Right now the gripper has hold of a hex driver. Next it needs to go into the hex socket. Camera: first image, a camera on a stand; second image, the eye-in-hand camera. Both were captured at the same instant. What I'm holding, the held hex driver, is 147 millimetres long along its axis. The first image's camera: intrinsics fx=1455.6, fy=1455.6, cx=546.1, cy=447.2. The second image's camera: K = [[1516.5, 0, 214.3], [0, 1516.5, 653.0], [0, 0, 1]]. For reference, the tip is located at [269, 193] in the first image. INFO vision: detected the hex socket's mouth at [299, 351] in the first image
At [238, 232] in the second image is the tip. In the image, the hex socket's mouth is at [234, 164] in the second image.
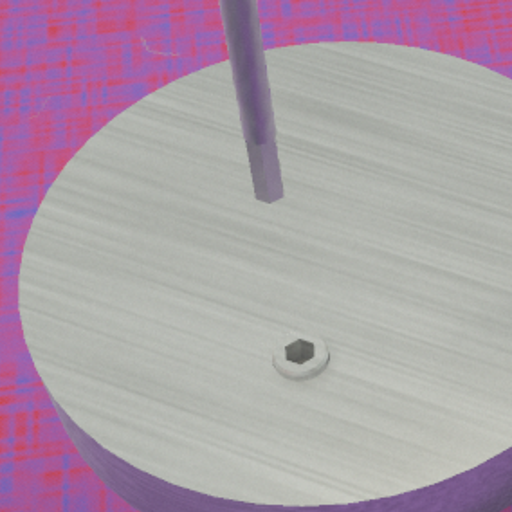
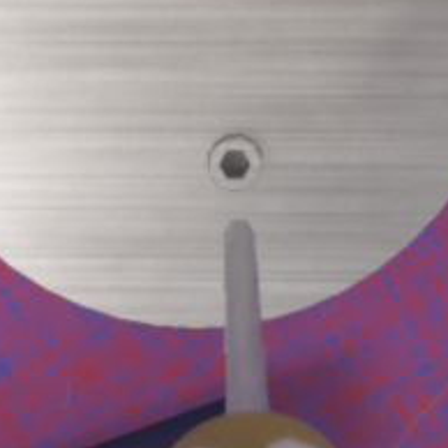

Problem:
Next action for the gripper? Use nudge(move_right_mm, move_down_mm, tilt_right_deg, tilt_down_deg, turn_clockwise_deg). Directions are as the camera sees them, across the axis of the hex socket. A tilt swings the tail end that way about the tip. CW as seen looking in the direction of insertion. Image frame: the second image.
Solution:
nudge(-0.7, 0.0, -1, 2, 0)
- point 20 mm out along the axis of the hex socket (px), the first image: [279, 259]
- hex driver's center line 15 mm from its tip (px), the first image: [254, 100]
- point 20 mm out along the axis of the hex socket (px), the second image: [234, 204]
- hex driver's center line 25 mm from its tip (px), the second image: [241, 291]
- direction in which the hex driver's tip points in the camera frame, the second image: [0.00, -0.51, 0.86]
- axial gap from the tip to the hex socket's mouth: 32 mm
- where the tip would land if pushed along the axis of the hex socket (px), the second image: [239, 164]
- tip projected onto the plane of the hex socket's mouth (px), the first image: [304, 352]
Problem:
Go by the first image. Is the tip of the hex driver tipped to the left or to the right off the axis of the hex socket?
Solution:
left
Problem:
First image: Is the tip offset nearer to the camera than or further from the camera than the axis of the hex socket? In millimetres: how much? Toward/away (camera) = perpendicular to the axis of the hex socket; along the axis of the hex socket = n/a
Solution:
0 mm
